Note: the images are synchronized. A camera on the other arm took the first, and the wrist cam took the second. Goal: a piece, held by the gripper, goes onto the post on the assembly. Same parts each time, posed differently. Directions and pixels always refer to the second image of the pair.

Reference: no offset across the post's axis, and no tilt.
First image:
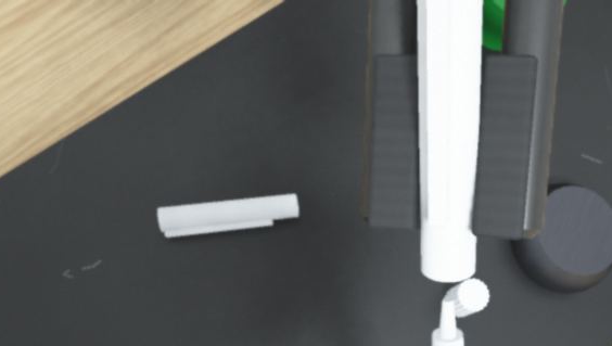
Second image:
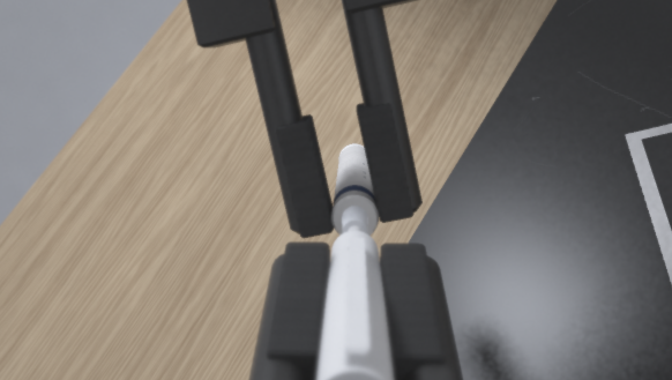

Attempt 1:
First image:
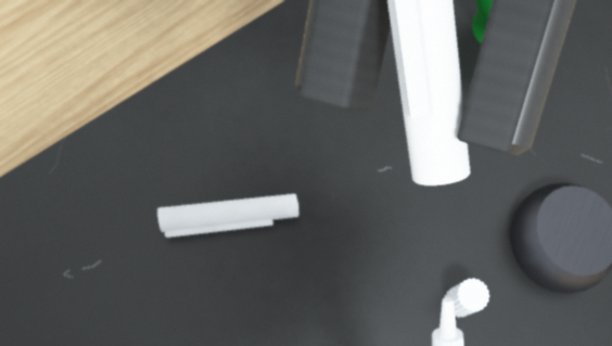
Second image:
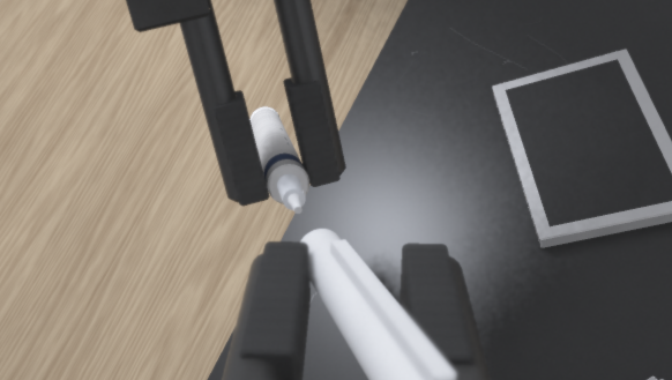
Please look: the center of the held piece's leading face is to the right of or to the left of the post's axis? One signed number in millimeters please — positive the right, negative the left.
1.3
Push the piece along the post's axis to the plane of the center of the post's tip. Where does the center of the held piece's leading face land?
[303, 208]
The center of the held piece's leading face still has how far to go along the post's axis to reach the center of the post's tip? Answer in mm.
24.6 mm

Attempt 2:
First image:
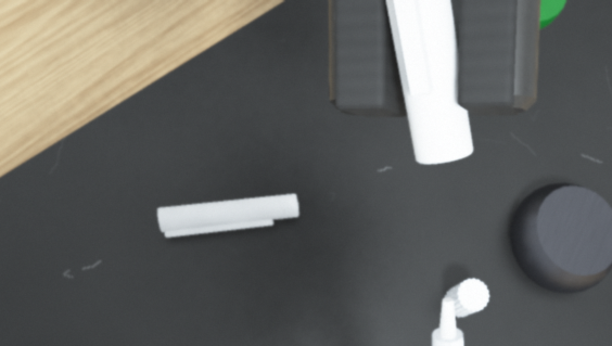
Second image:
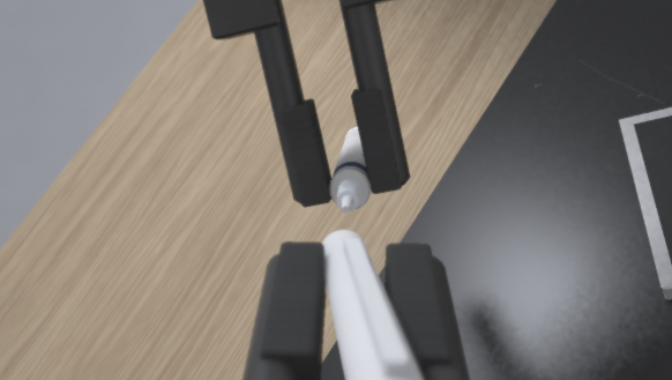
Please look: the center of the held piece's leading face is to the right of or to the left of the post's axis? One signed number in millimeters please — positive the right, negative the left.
1.1
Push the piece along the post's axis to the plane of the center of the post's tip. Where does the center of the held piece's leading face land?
[349, 213]
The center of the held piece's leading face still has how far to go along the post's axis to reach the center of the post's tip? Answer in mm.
28.0 mm

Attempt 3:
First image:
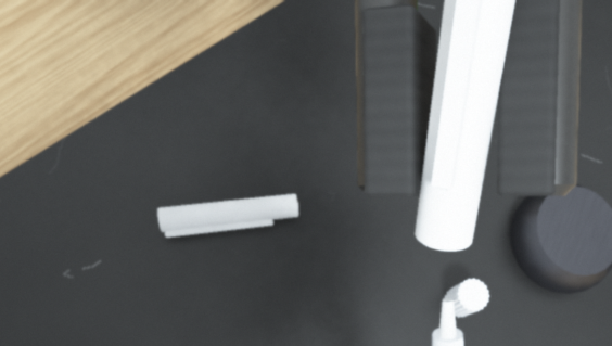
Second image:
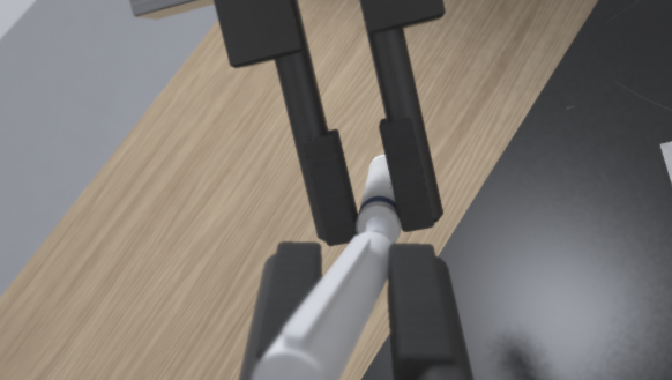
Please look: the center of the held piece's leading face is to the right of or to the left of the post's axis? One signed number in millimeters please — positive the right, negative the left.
-0.6
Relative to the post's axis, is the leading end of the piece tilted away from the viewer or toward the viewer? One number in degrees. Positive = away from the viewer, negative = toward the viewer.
0
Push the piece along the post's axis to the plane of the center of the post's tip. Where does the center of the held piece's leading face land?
[375, 233]
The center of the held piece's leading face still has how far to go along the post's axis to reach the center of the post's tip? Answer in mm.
14.6 mm
